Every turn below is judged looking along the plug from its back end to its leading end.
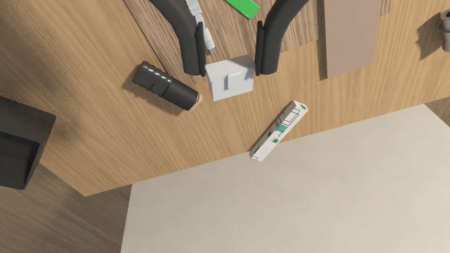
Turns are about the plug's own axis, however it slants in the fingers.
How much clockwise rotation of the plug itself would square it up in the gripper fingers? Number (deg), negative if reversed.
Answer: +19.1
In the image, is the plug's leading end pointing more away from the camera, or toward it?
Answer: away
